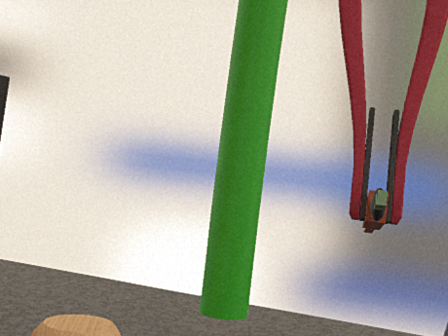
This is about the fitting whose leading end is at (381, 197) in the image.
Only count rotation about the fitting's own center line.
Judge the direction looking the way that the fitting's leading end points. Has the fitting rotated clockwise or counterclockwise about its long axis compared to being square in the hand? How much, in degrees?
counterclockwise, 2°
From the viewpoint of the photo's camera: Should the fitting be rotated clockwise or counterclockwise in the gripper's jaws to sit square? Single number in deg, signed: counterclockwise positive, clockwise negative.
2
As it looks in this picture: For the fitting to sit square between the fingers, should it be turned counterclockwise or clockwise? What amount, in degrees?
counterclockwise, 2°
